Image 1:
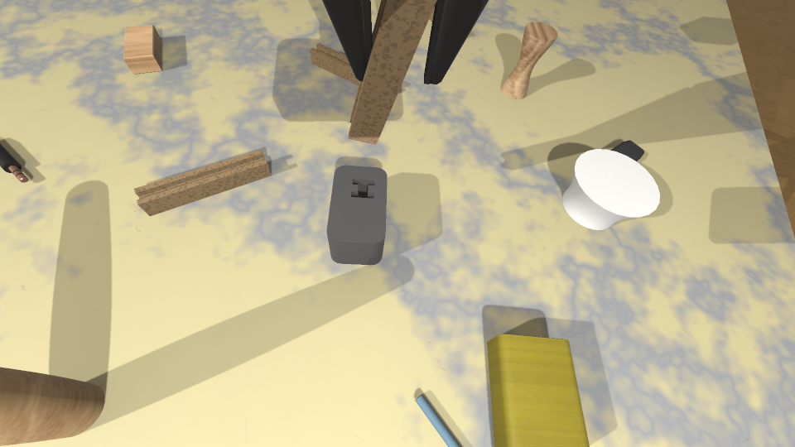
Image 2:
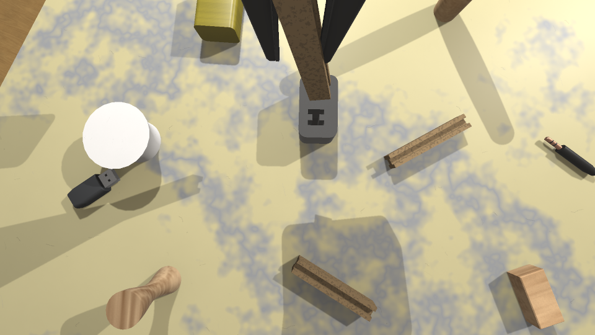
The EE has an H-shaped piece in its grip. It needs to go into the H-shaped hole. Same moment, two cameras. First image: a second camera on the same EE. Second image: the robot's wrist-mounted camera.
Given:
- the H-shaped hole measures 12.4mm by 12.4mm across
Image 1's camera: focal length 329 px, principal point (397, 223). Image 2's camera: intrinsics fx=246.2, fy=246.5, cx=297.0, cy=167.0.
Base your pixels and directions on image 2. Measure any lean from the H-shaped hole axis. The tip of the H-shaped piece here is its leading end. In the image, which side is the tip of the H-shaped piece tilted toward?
Right

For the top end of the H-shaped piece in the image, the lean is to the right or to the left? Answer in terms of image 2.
left

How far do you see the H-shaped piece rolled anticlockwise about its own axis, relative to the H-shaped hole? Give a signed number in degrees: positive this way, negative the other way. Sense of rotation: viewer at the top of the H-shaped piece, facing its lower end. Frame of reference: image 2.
0

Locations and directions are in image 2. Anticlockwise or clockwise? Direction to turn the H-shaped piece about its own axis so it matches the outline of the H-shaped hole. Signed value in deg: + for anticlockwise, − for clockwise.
0

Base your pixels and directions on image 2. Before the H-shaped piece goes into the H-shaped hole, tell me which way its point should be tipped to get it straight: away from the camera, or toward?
Away

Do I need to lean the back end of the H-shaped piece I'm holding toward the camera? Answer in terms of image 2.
Yes.

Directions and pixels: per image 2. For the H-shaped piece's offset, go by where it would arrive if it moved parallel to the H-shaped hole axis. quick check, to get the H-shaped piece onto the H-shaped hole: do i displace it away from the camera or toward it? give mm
toward the camera, 2.8 mm

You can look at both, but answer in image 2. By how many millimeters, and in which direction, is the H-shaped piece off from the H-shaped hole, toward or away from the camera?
2.8 mm away from the camera
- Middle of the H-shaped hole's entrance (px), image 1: (363, 188)
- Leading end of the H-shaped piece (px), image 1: (363, 130)
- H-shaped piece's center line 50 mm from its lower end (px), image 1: (398, 25)
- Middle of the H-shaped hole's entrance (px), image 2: (315, 117)
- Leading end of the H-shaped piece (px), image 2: (320, 90)
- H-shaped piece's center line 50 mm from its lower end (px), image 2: (302, 24)
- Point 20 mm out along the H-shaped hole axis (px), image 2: (317, 108)
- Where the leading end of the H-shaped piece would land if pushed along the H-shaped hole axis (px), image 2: (316, 113)
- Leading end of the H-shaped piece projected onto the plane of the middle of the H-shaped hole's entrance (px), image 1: (362, 192)

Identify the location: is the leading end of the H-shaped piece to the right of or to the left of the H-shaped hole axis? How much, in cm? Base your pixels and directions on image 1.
Left, 0.03 cm

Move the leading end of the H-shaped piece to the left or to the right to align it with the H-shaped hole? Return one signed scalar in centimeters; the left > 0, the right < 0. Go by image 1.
-0.03
